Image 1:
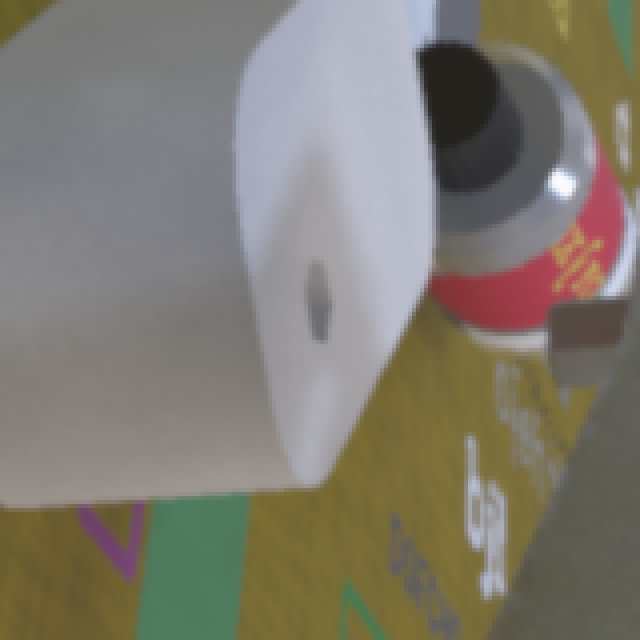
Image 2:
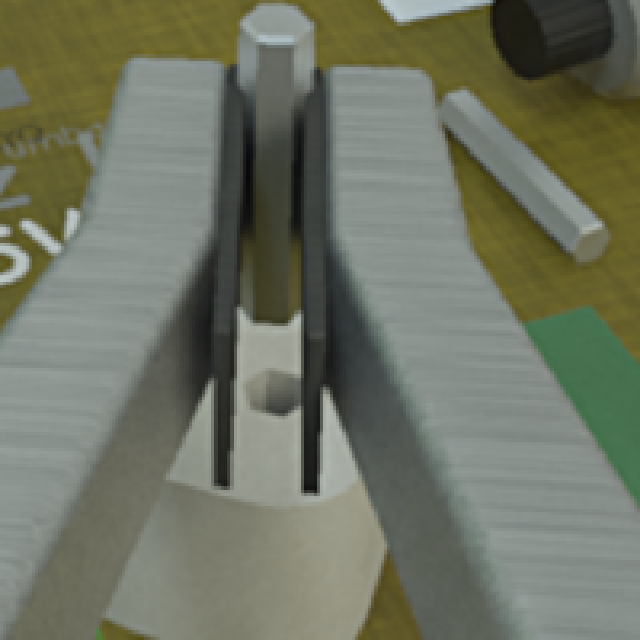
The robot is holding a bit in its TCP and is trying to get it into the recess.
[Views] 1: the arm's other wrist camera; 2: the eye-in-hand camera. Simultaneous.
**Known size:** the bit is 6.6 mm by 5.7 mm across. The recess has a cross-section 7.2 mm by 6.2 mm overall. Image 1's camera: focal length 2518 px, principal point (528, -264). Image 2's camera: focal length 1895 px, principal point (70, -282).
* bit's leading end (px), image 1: (553, 344)
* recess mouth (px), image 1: (318, 299)
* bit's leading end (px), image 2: (270, 307)
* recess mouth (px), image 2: (274, 392)
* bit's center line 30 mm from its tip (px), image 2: (276, 46)
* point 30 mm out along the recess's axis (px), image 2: (280, 158)
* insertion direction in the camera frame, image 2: [0.03, 0.91, 0.42]
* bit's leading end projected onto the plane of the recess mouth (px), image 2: (266, 455)
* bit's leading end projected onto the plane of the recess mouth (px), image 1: (293, 366)
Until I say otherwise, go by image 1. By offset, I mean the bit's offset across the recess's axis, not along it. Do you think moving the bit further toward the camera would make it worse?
Yes
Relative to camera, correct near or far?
Far
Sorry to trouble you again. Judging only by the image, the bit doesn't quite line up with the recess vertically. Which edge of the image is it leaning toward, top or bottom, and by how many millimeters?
Bottom, 5 mm
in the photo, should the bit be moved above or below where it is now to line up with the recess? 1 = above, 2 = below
1
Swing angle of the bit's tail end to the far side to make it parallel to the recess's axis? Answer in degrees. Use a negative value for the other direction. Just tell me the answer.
0
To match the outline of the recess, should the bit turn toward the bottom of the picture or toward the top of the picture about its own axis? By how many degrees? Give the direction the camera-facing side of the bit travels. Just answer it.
up, 15 deg
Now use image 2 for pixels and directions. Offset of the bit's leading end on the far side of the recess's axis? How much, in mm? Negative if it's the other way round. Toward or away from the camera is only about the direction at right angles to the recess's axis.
-9
